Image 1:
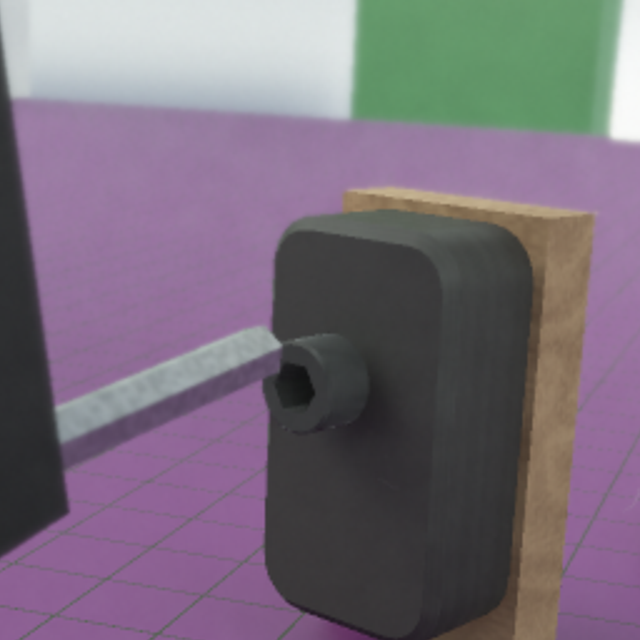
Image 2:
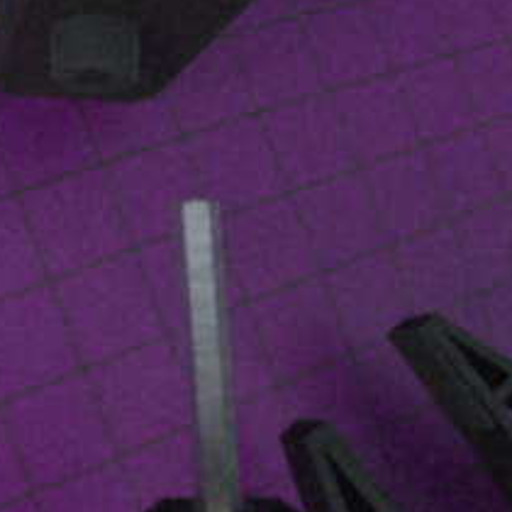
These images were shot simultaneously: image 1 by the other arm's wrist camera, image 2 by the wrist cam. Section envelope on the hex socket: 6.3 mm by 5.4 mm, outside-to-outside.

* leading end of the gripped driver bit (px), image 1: [263, 349]
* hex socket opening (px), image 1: [294, 388]
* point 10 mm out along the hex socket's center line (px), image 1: [230, 401]
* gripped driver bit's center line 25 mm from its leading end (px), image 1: [85, 427]
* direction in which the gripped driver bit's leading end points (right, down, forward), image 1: [0.56, -0.32, 0.77]
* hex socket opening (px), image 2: [94, 79]
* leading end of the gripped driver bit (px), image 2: [194, 199]
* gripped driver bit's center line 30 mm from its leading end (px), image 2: [214, 461]
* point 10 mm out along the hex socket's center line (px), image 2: [92, 159]
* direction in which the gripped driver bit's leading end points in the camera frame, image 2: [-0.07, -0.99, -0.10]
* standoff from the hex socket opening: 15.9 mm
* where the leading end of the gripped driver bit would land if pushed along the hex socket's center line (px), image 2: [194, 66]
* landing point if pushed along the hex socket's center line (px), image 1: [367, 330]
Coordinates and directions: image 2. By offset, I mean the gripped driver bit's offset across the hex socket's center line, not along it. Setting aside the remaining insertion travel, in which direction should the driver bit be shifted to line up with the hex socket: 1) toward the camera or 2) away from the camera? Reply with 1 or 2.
2
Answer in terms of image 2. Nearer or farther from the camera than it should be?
nearer
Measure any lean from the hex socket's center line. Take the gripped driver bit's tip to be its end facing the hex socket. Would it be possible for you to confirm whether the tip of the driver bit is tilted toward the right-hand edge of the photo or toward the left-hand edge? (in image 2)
It is tilted toward the left-hand edge.
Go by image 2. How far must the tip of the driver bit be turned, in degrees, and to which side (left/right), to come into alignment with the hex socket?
5 degrees, right
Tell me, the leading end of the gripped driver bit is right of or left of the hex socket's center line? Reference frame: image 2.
right
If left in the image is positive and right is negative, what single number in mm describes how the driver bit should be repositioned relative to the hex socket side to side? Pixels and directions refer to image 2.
+11.8 mm
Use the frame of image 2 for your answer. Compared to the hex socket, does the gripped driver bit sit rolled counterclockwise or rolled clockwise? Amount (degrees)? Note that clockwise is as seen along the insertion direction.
counterclockwise, 18 degrees
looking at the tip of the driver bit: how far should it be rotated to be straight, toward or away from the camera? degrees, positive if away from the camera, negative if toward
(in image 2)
+8°
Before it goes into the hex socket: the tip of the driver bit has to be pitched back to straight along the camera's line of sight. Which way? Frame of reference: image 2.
Away from the lens
